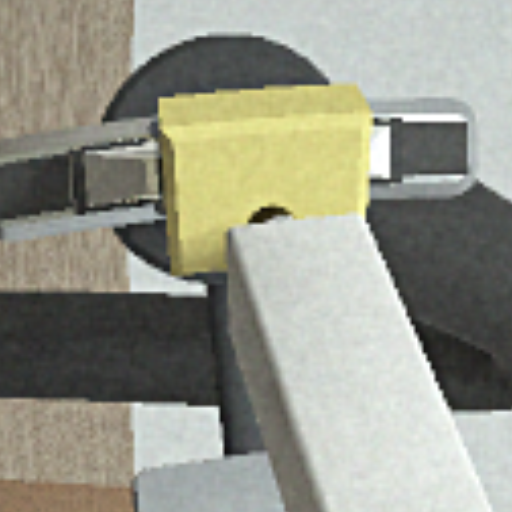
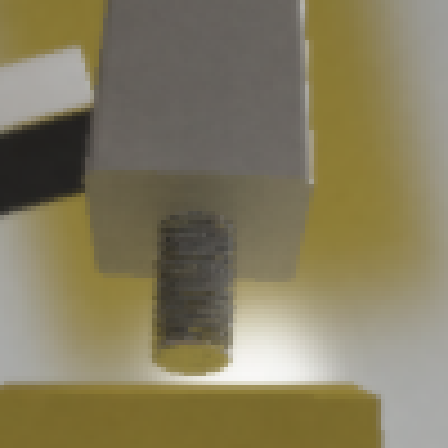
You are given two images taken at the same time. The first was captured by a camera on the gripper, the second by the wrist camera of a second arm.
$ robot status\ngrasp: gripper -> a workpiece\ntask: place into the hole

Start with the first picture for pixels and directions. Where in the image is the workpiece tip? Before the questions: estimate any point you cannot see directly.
(279, 236)
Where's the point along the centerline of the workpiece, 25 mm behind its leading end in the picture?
(308, 313)
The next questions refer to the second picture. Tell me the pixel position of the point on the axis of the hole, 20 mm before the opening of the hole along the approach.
(181, 222)
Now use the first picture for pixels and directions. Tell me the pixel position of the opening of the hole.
(270, 227)
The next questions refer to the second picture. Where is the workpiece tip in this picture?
(191, 361)
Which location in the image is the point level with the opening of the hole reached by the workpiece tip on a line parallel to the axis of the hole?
(191, 413)
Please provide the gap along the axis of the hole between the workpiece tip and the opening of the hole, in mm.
5
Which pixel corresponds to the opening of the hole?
(181, 409)
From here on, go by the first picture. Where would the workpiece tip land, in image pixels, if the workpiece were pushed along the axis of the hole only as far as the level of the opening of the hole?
(275, 221)
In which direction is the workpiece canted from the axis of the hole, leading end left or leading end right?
left
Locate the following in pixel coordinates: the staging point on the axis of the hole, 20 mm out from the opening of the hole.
(286, 286)
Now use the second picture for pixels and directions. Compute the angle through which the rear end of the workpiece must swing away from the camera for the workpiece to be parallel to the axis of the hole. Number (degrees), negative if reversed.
0
